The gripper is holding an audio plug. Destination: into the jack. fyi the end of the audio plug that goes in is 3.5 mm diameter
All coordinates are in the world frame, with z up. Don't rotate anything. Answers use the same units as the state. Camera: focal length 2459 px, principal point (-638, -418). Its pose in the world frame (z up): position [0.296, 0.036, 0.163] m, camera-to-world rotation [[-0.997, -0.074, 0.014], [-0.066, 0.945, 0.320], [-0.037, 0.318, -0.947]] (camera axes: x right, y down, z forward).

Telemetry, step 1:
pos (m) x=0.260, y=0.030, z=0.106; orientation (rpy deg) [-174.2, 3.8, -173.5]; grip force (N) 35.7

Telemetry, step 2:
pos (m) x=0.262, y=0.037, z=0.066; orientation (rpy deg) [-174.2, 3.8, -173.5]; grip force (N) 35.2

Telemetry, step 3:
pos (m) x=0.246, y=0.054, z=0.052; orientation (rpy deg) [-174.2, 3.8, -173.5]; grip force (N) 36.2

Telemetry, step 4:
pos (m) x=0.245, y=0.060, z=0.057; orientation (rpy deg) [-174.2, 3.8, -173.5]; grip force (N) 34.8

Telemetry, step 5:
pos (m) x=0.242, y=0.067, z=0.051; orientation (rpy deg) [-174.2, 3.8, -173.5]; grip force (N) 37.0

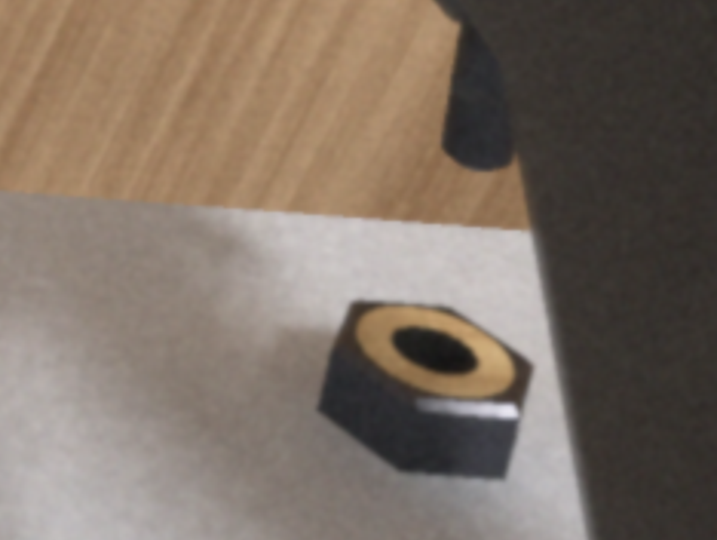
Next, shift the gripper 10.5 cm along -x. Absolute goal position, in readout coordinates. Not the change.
x=0.137, y=0.067, z=0.051
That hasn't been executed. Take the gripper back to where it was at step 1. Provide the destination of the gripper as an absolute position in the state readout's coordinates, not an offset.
x=0.260, y=0.030, z=0.106
